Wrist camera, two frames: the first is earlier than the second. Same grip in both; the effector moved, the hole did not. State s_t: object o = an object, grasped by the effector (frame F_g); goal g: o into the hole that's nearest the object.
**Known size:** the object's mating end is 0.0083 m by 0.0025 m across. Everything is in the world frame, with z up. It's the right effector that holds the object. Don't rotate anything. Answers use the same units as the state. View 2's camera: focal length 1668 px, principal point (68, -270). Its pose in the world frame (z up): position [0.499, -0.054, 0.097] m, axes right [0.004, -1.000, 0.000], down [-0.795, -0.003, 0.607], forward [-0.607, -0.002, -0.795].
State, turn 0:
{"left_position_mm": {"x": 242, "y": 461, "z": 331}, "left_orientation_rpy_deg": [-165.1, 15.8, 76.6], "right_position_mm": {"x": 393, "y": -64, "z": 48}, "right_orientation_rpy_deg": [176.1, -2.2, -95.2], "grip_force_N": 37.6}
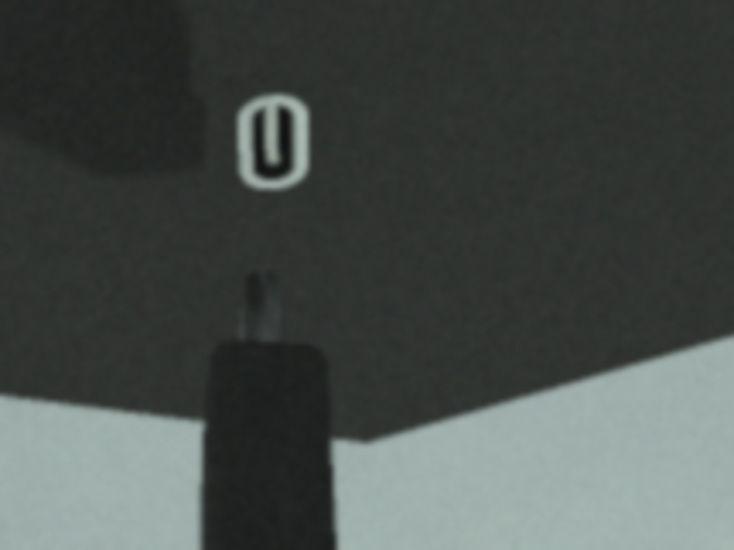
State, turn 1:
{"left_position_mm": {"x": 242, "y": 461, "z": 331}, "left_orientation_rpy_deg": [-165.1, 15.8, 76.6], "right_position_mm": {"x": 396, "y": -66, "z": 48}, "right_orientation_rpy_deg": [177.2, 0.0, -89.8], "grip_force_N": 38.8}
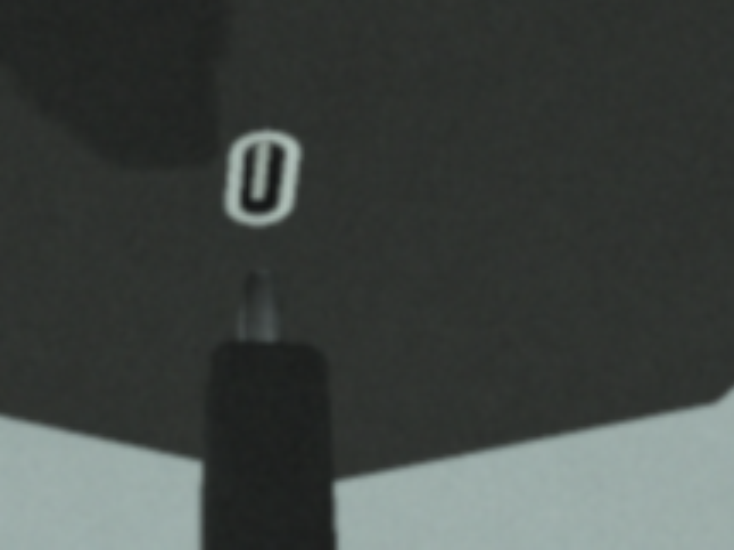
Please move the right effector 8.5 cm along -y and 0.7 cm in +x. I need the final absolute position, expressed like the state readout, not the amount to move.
{"x": 403, "y": -151, "z": 48}
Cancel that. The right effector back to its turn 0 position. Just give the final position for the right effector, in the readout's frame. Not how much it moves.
{"x": 393, "y": -64, "z": 48}
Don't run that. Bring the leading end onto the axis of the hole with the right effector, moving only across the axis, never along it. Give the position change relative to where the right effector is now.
{"x": 0, "y": -1, "z": 0}
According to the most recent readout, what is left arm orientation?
[-165.1, 15.8, 76.6]
